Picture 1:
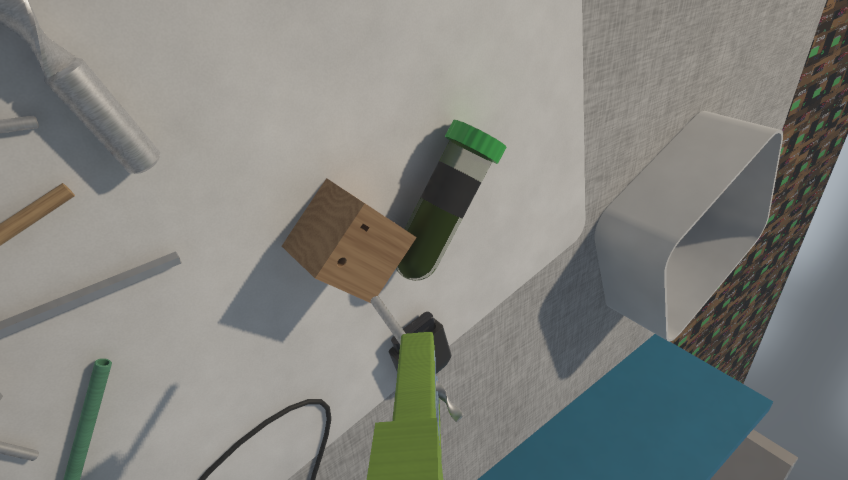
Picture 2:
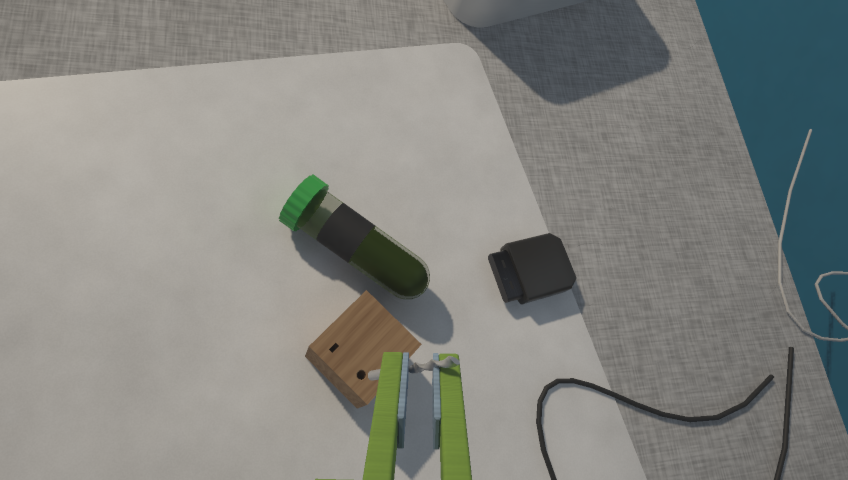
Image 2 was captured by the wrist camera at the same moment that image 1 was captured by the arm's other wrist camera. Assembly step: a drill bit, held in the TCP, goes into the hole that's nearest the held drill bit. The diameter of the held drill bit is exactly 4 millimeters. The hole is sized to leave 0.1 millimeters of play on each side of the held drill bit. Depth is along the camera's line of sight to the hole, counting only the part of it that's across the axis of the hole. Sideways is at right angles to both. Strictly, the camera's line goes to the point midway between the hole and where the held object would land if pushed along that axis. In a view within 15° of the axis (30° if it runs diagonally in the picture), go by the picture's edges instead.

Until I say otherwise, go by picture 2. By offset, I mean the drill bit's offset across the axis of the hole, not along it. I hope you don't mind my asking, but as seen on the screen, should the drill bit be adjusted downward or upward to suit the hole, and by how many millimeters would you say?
Upward, 3.6 mm

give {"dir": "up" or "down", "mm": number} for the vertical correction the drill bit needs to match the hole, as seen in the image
{"dir": "up", "mm": 3.6}

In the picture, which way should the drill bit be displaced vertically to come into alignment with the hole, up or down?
Up

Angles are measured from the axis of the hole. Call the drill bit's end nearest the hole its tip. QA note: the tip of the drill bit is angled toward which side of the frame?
Left
